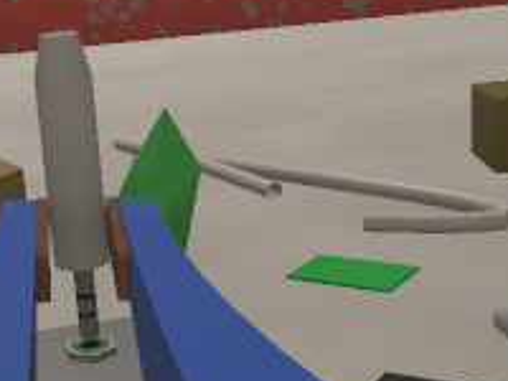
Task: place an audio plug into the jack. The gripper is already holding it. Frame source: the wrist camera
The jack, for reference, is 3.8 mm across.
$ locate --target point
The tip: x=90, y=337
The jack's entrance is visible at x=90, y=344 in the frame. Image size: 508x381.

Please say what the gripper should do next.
It's lined up and straight, so push it straight in.
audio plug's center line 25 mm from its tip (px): x=75, y=201
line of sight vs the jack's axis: 68.0°
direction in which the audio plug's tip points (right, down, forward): [0.11, 0.95, 0.28]
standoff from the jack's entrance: 1 mm
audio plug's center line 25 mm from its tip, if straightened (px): x=76, y=201
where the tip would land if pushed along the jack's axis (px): x=90, y=344
